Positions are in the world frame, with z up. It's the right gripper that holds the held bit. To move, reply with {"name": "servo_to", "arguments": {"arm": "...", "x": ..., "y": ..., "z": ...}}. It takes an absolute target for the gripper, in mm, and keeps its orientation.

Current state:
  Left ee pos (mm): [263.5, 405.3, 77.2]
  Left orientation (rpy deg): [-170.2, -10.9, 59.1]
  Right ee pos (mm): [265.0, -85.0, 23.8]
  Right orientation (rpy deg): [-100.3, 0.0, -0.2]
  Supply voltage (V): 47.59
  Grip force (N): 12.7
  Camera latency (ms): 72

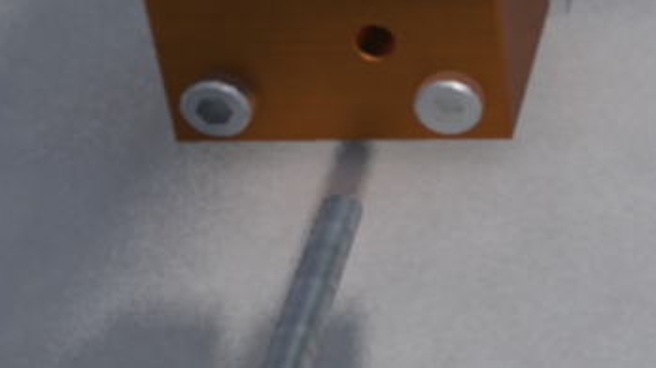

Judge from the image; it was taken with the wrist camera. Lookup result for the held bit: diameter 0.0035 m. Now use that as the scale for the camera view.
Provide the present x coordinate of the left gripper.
263.5 mm
